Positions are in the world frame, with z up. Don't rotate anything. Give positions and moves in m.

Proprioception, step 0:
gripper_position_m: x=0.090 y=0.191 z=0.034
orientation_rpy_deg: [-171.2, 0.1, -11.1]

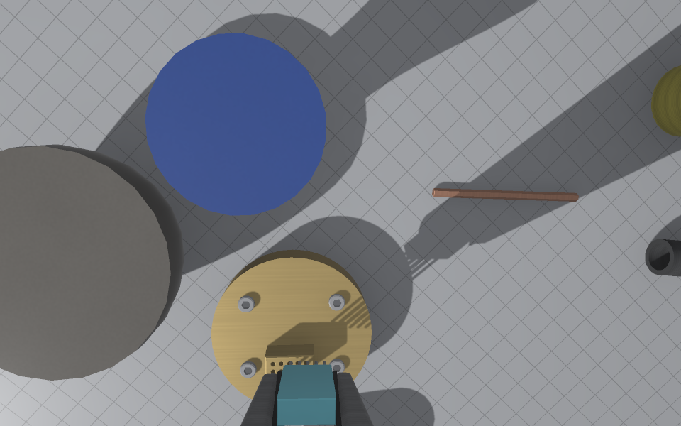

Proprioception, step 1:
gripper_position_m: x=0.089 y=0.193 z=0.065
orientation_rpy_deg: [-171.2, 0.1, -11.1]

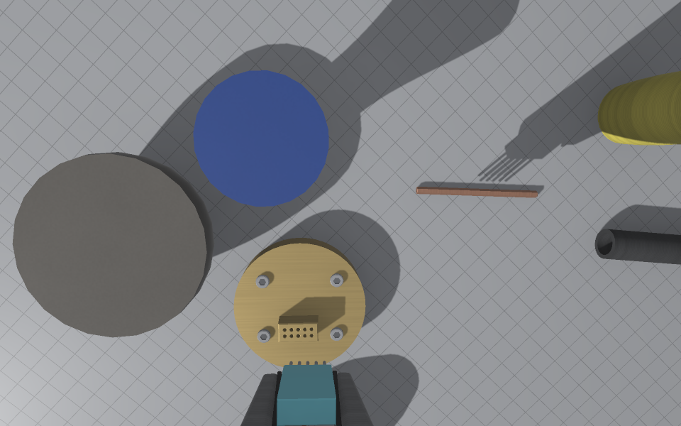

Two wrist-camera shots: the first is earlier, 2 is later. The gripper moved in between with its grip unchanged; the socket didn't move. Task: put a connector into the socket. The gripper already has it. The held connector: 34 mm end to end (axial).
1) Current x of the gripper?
0.089
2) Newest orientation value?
[-171.2, 0.1, -11.1]
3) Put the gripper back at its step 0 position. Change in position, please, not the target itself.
x=0.001 y=-0.002 z=-0.031
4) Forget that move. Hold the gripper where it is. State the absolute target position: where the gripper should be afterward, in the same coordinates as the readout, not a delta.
x=0.089 y=0.193 z=0.065
